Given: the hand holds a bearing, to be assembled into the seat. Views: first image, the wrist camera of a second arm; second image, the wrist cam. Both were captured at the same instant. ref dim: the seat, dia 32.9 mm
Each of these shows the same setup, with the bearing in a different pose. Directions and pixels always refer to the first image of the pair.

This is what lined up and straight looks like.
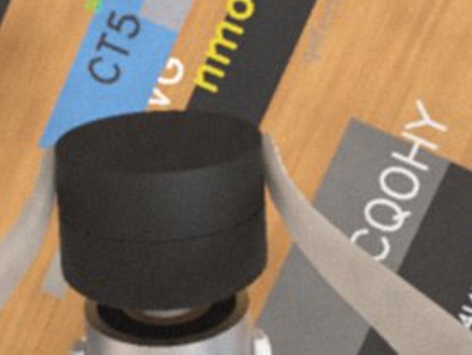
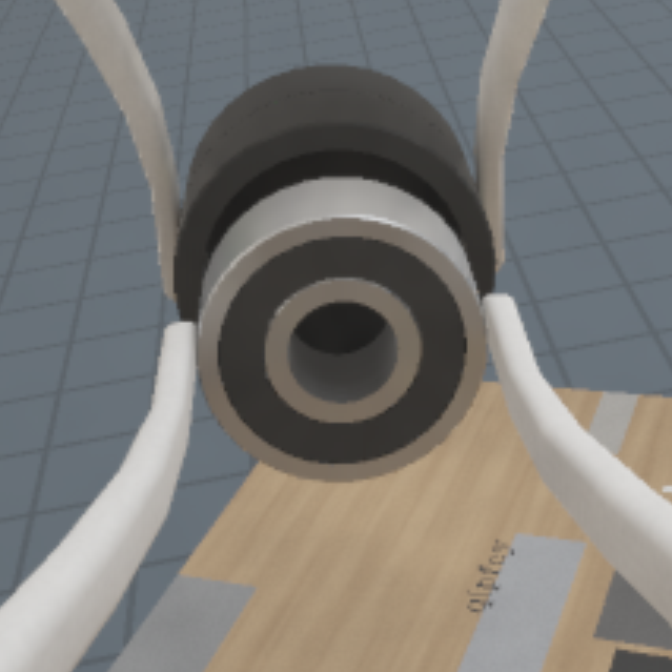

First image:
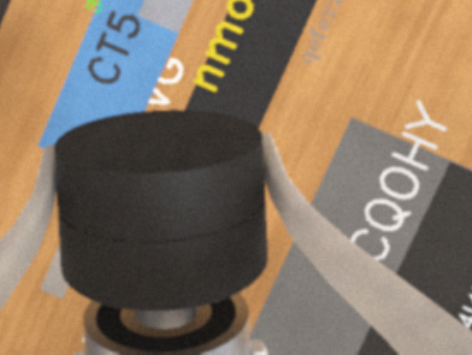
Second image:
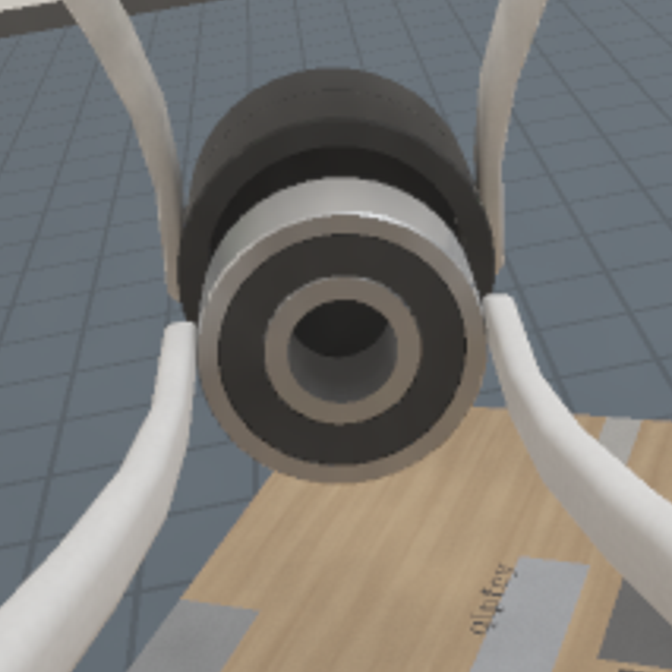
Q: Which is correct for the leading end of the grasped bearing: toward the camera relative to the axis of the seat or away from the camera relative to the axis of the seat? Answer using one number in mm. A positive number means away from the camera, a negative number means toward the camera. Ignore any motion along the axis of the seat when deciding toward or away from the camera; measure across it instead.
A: 0
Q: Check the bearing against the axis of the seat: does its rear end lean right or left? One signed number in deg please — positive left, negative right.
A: 0
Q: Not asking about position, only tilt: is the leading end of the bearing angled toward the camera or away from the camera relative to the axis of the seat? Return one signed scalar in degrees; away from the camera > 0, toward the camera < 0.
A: 0
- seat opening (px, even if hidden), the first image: (164, 258)

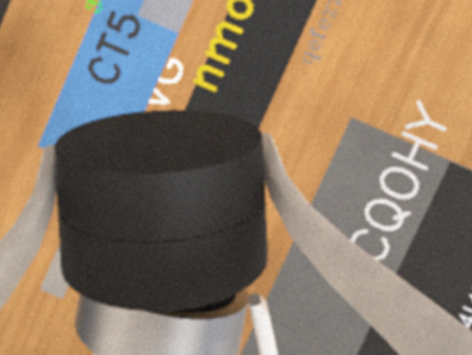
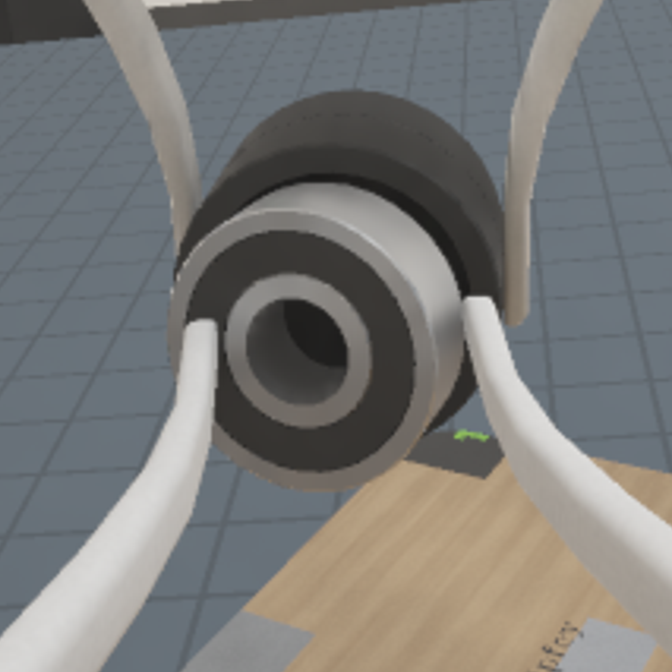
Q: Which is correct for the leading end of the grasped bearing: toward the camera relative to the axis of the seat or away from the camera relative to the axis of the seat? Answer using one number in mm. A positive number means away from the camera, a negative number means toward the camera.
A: 0
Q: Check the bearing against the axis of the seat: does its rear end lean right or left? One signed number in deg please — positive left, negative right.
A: 13
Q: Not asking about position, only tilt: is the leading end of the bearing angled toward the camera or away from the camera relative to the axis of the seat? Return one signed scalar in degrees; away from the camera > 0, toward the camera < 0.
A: 4
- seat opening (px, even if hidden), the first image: (164, 258)

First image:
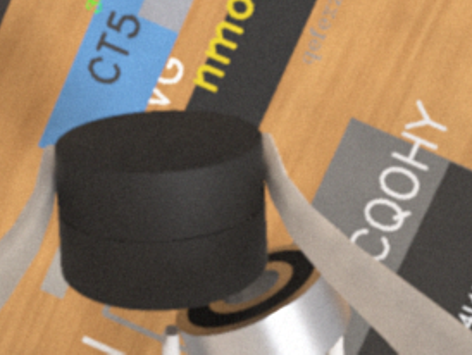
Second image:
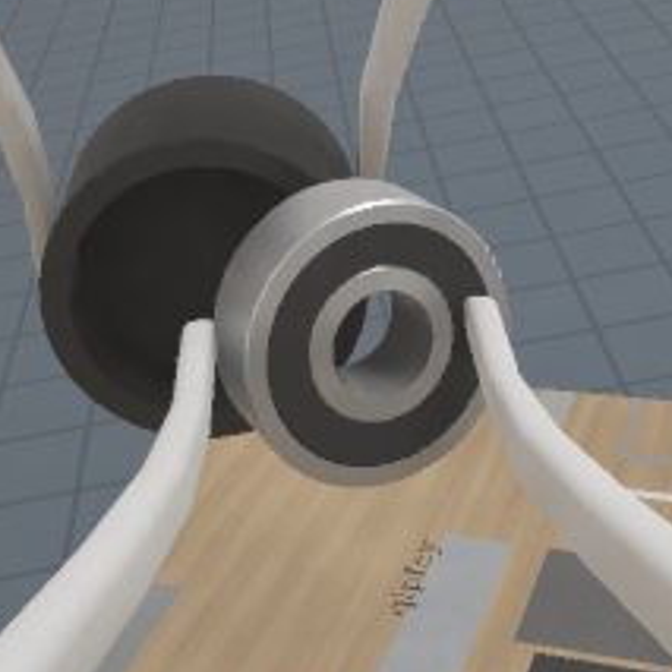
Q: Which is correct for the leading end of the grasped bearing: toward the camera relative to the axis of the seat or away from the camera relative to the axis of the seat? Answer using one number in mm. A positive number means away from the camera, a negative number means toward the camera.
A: 2
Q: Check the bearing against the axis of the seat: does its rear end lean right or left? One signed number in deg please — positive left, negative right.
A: -21
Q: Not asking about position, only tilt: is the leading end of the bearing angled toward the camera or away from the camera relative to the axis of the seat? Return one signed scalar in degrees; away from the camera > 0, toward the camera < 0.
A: 6
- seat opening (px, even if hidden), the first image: (164, 258)

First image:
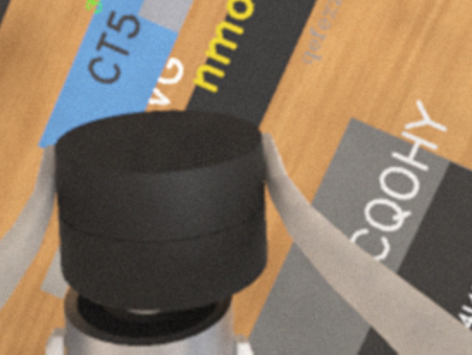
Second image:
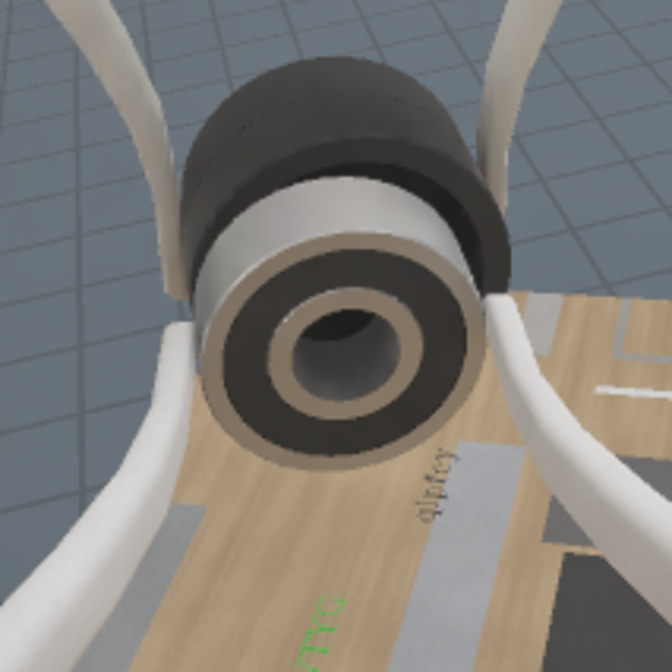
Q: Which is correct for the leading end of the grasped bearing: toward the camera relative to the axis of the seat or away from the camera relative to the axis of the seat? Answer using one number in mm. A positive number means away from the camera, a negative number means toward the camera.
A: -2
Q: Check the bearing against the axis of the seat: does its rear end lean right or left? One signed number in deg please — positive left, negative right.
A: 0
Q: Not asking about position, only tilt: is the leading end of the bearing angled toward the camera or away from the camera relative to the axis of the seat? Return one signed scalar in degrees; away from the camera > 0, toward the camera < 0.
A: -2
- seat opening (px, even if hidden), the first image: (164, 258)

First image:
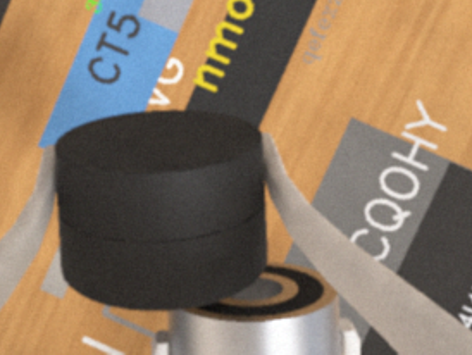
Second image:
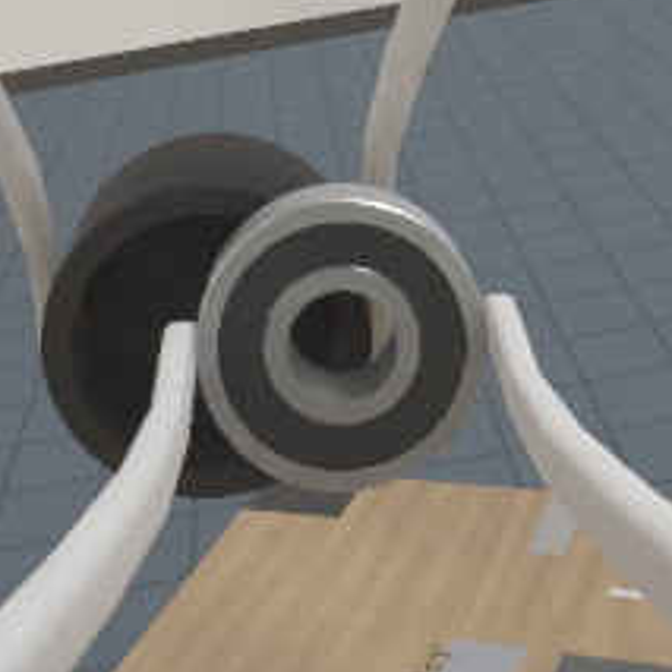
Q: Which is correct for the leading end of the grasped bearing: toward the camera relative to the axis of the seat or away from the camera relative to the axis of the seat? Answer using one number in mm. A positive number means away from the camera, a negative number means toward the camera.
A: -3
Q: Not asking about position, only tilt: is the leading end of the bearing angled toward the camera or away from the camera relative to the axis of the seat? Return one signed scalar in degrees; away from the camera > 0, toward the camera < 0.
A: 8
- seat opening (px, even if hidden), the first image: (164, 258)
